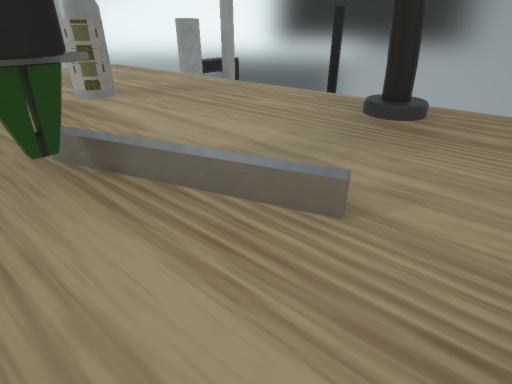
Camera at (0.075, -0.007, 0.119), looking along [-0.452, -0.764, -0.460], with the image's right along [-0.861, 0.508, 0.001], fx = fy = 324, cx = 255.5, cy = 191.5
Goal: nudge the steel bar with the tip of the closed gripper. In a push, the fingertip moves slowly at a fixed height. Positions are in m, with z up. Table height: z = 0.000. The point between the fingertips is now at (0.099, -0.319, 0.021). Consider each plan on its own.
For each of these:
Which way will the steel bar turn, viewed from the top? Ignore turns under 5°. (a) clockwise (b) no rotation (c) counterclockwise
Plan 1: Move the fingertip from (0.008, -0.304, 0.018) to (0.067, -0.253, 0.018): c
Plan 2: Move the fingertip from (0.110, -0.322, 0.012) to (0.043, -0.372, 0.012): a
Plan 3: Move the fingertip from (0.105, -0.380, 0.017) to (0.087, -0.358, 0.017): b
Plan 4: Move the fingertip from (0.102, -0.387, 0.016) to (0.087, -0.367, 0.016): b
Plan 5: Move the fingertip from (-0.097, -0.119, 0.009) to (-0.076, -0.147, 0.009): b
